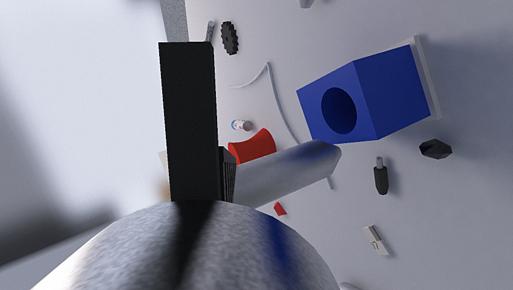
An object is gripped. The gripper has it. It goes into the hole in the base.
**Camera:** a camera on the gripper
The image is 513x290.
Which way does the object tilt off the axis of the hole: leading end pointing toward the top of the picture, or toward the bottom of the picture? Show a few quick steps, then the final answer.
Leading end at (336, 151)
50 mm back along its center line: (281, 173)
If it were straight, that would be at (279, 177)
The difference has a component of 4.0 px toward the top of the picture
At about 1.53 px/mm, that's 4.0 / 1.53 = 2.6 mm
Its rear end leans asin(2.6 / 50) = 3° that way, so its leading end points toward the bottom of the picture
Final answer: down
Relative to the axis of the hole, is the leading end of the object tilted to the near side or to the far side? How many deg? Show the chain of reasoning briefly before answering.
Leading end at (336, 151)
50 mm back along its center line: (281, 173)
If it were straight, that would be at (279, 177)
The difference has a component of 3.2 px to the near side
At about 0.6 px/mm, that's 3.2 / 0.6 = 5.3 mm
Its rear end leans asin(5.3 / 50) = 6° that way, so its leading end points to the far side
Final answer: 6° to the far side
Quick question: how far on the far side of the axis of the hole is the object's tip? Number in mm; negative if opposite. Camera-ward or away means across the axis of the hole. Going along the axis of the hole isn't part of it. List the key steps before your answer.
Leading end at (336, 151), hole at (337, 111)
Gap along the axis ≈ 3.0 mm
Pushed straight in, it lands at (339, 150)
Its miss has a component of 14.1 px to the far side
Scale that way ≈ 0.92 px/mm
Offset = 14.1 / 0.92 = 15.3 mm
Final answer: 15.3
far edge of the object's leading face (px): (332, 153)
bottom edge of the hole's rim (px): (347, 133)
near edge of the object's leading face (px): (341, 150)
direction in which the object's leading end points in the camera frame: [0.86, -0.26, 0.44]
